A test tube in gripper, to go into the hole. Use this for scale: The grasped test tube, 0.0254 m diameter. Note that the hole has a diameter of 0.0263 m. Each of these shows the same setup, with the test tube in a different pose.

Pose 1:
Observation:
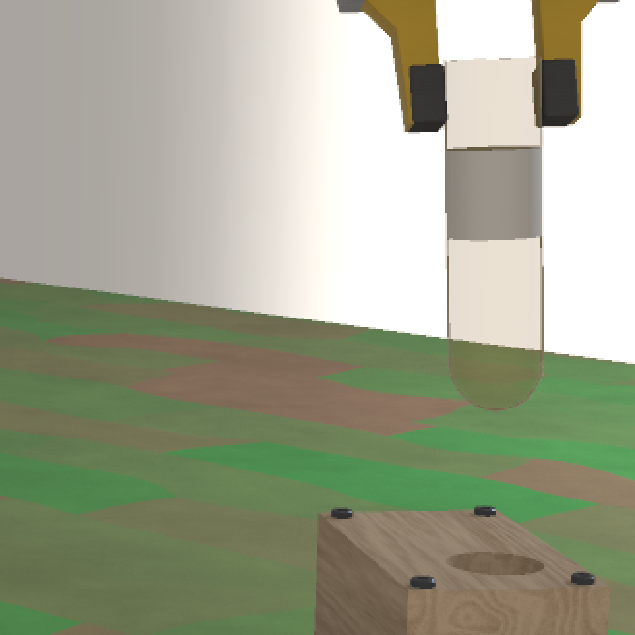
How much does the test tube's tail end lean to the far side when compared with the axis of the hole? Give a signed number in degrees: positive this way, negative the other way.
+1
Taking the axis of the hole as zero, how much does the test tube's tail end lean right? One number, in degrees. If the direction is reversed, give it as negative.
-4
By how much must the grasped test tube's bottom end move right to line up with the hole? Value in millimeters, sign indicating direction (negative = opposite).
+1.8
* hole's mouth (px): [494, 563]
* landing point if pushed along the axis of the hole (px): [488, 556]

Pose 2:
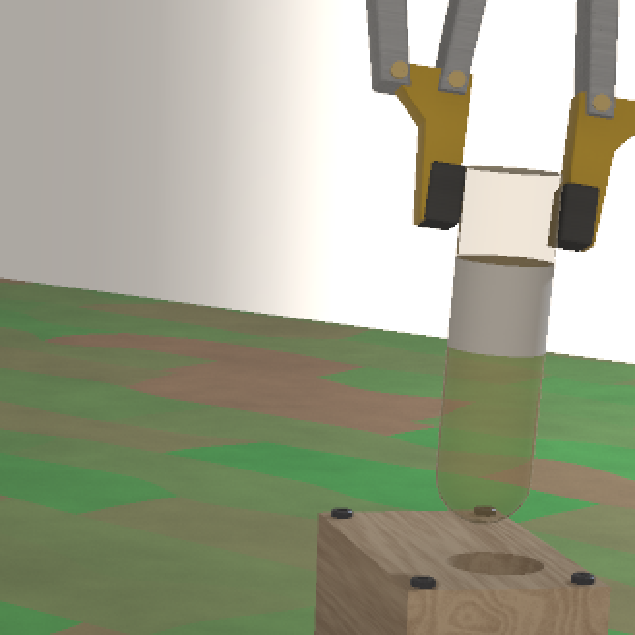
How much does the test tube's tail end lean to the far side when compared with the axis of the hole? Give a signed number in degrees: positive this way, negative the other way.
0
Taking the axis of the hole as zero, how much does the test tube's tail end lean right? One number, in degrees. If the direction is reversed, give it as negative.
+2
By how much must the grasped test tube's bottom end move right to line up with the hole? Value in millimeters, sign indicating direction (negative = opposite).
+4.8
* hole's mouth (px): [494, 563]
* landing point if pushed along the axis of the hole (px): [476, 568]

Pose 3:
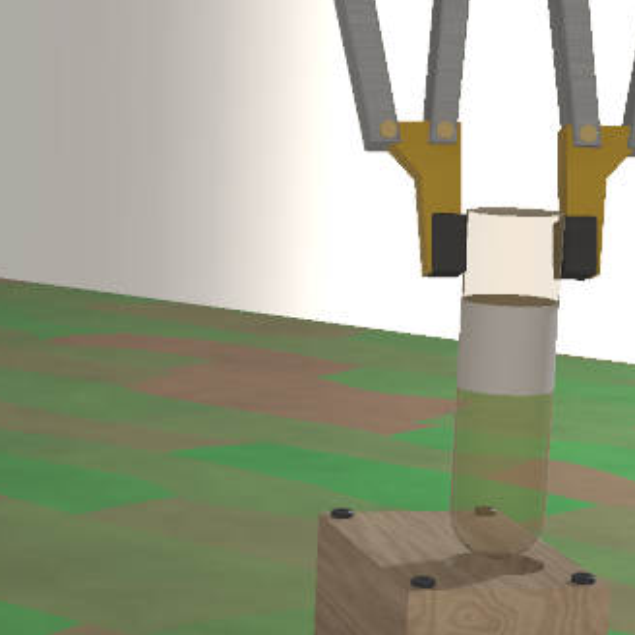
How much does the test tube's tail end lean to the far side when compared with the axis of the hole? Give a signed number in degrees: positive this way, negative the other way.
0
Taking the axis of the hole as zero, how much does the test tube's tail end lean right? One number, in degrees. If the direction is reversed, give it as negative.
0
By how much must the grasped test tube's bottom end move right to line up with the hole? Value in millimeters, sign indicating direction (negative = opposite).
+0.1
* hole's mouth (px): [494, 563]
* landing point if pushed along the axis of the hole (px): [494, 563]

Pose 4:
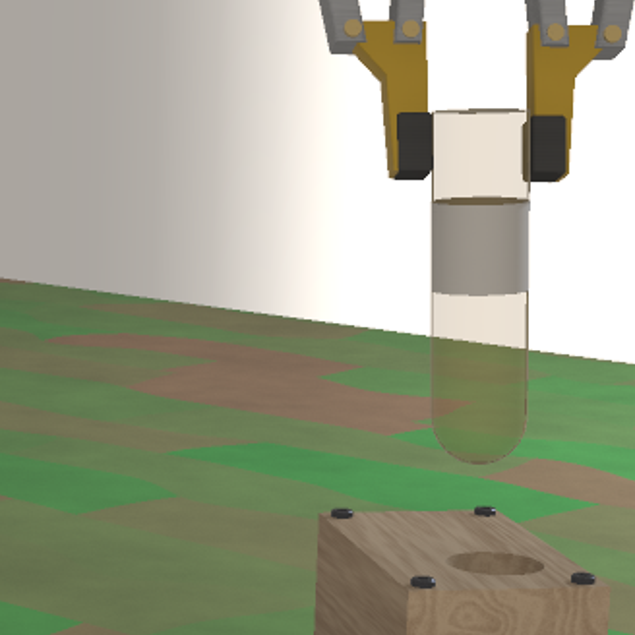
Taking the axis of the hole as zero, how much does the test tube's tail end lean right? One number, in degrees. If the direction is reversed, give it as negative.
-3
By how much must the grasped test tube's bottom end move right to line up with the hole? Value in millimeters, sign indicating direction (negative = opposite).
+5.7
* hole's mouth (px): [494, 563]
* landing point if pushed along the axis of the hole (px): [473, 563]
